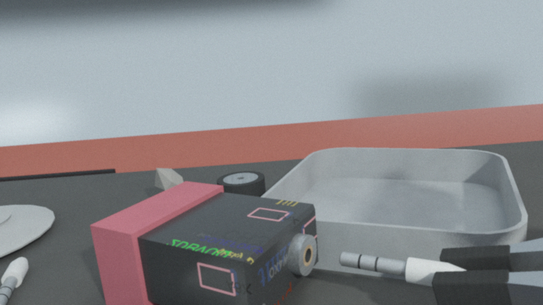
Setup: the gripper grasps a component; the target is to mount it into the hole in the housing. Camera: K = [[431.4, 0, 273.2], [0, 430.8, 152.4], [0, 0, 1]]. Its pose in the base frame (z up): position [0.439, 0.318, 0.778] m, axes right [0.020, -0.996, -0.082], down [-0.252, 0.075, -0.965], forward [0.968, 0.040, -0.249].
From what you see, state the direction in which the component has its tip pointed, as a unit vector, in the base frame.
[0.46, 0.89, -0.02]
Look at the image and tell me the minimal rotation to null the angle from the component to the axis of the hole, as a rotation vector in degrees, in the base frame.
[1, 0, -2]
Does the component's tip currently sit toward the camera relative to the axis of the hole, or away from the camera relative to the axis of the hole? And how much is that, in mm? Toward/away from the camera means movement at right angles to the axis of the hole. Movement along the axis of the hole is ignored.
away, 4.2 mm
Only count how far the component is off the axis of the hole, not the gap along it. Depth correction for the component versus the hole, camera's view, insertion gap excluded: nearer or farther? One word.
nearer
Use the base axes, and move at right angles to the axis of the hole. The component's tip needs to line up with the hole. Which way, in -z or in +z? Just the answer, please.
+z
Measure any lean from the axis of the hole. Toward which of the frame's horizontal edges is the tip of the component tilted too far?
Toward the bottom edge
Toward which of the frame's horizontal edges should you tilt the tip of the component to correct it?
Toward the top edge
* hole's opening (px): (308, 255)
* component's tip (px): (340, 258)
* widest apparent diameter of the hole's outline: 15 px
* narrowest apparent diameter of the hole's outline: 6 px
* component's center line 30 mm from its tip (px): (408, 269)
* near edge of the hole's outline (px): (305, 254)
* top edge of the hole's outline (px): (309, 248)
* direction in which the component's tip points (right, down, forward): [-0.87, -0.04, 0.49]
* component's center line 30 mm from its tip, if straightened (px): (407, 271)
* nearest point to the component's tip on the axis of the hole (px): (336, 261)
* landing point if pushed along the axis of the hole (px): (312, 252)
